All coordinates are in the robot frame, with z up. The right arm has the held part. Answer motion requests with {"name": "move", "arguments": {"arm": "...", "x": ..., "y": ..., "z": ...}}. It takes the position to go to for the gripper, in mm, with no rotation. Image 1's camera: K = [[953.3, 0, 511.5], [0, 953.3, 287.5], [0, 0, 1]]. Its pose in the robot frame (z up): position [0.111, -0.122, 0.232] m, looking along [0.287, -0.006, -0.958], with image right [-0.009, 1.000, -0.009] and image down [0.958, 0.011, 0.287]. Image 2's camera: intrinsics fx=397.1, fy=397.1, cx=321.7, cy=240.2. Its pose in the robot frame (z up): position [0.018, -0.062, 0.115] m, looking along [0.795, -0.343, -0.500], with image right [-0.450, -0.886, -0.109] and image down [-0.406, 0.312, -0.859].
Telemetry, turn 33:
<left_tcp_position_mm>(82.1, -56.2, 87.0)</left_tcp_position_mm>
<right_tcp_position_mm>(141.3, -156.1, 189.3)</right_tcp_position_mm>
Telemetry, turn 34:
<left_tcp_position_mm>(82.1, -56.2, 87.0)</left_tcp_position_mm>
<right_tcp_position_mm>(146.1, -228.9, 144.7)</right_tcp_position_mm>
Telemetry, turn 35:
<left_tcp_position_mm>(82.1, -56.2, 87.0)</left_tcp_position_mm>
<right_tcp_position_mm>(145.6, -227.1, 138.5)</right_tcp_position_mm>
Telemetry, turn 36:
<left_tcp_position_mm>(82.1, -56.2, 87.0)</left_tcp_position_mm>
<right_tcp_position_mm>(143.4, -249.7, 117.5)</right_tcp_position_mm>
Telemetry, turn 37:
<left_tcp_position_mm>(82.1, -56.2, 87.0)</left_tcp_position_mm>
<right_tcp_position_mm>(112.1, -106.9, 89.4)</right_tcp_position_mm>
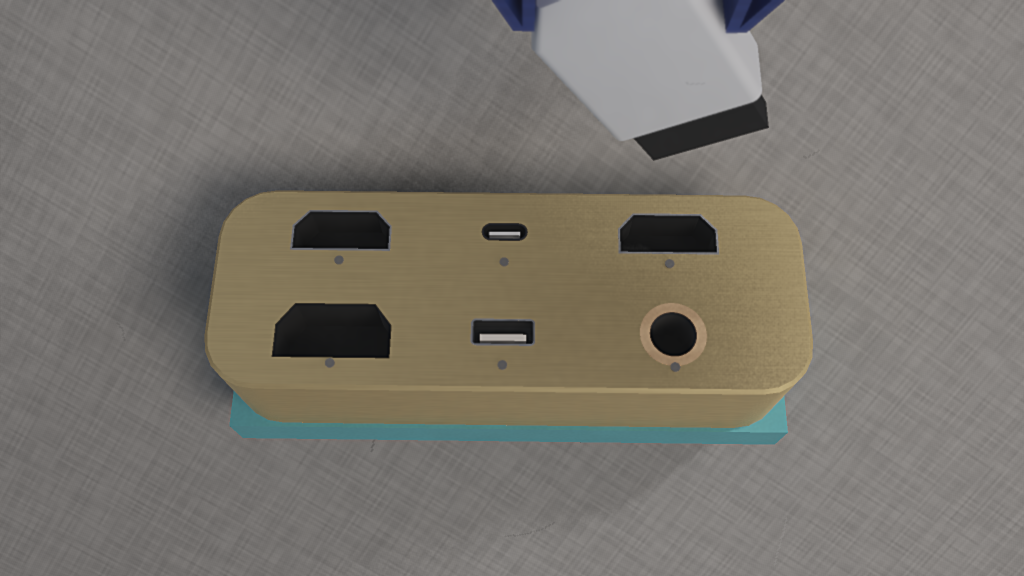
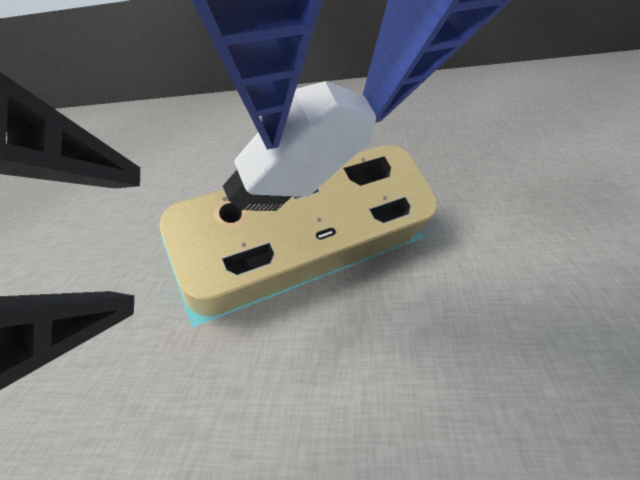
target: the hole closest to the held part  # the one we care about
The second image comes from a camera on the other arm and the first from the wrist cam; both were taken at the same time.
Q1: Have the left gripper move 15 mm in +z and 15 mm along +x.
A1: {"name": "move", "arguments": {"arm": "left", "x": 97.1, "y": -56.2, "z": 102.0}}
